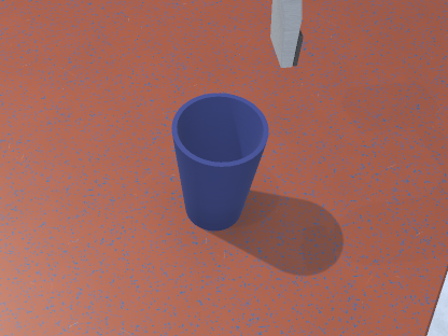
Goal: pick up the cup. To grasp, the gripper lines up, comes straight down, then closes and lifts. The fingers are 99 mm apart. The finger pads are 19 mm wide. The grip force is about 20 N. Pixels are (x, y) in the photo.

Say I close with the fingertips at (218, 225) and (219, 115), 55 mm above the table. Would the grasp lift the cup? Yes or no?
Yes
